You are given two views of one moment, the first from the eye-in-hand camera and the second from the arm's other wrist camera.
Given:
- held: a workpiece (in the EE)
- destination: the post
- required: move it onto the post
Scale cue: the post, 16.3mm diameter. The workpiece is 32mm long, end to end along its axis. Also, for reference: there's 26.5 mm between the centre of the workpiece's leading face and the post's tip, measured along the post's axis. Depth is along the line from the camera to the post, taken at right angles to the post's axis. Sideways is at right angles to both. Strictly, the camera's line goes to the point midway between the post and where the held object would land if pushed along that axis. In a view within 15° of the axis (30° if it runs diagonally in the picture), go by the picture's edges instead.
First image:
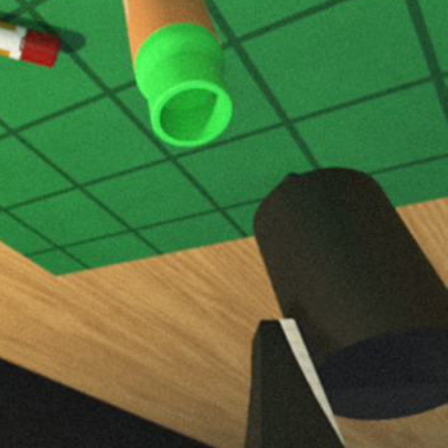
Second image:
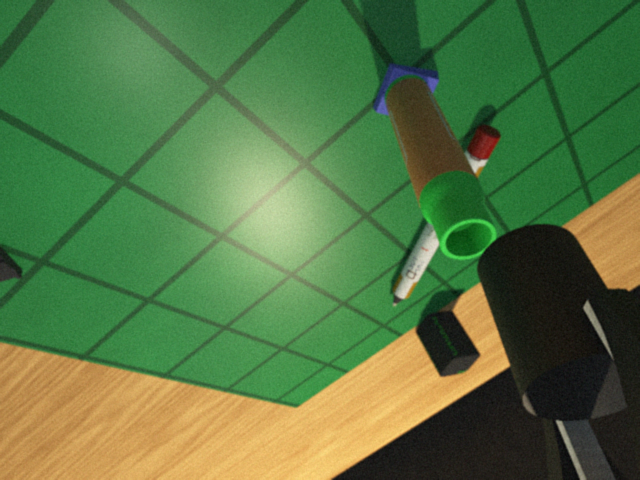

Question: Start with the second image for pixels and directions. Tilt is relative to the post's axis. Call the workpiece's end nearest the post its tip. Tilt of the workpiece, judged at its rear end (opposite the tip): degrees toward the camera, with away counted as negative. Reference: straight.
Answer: 2°
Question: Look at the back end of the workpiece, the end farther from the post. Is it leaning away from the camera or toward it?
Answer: Toward it
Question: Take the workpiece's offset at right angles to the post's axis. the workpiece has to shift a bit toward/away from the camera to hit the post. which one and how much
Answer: away, 14.4 mm
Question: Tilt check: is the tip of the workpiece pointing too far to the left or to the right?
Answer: right
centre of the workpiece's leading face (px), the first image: (316, 215)
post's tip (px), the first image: (192, 115)
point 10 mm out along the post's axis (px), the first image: (200, 146)
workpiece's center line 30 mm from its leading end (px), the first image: (390, 366)
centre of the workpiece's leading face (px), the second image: (526, 260)
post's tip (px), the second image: (468, 240)
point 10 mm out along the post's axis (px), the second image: (479, 264)
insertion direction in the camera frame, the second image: [-0.05, -0.67, 0.74]
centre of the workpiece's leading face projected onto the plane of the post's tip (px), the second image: (488, 190)
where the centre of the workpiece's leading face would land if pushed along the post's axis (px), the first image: (276, 124)
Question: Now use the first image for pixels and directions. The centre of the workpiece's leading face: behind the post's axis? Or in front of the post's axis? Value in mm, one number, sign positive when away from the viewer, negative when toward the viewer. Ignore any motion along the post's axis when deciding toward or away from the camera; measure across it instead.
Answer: 9.7
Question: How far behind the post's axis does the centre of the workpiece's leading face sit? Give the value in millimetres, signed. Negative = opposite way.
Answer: 9.7
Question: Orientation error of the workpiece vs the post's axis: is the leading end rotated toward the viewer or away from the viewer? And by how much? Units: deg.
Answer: away, 2°
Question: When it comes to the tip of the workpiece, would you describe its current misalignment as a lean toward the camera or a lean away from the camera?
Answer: Away
